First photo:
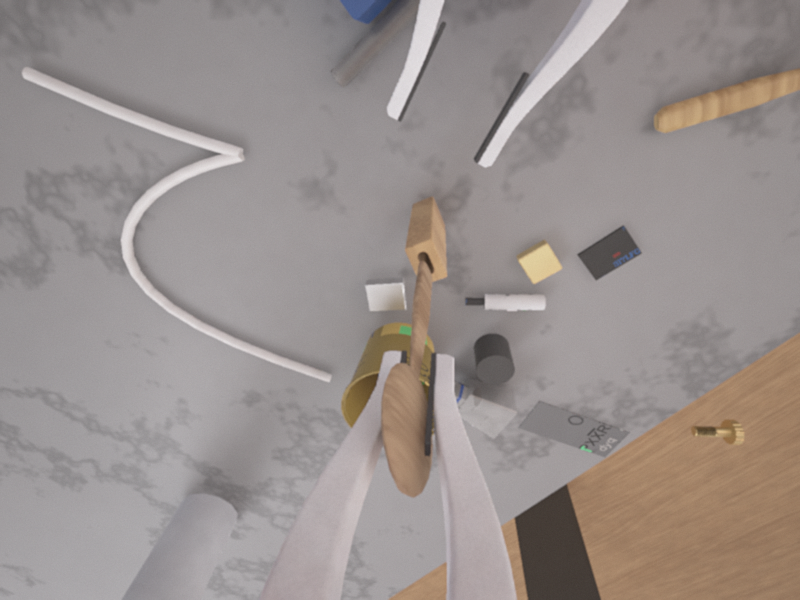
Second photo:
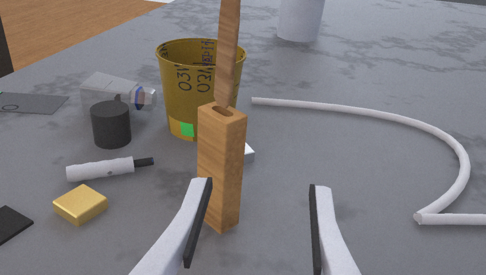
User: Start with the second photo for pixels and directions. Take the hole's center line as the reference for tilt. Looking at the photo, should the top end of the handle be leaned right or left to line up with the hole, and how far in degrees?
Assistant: Left, 2°

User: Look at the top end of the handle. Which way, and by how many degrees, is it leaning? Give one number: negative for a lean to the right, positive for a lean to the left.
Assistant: -2°

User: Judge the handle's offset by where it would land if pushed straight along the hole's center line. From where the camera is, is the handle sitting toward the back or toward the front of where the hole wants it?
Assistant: back

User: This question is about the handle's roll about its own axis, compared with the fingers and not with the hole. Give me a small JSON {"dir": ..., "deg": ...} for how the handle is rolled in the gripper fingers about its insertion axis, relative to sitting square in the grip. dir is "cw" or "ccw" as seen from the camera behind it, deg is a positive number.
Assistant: {"dir": "ccw", "deg": 28}

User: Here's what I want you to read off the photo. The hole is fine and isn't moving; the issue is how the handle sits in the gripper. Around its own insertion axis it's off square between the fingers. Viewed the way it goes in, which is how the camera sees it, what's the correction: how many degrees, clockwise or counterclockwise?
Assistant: 28 degrees clockwise

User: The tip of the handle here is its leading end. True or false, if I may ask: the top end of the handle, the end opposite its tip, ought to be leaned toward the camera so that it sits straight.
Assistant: False
